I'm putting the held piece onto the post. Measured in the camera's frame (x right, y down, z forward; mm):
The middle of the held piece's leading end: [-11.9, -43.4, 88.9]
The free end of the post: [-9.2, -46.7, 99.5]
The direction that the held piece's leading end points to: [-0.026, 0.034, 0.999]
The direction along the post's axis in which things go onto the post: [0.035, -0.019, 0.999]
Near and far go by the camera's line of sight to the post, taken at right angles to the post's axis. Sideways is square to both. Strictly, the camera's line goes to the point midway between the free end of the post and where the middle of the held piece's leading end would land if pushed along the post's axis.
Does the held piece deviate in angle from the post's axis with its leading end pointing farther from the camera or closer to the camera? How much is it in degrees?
Closer, 2°
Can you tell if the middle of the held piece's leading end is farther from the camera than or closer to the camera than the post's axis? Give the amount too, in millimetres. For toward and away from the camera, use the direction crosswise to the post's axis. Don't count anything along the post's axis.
Closer, 2.2 mm
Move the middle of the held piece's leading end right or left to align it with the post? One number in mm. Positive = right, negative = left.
3.2
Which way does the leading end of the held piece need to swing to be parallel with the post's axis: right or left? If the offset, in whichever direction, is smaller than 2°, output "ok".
Right
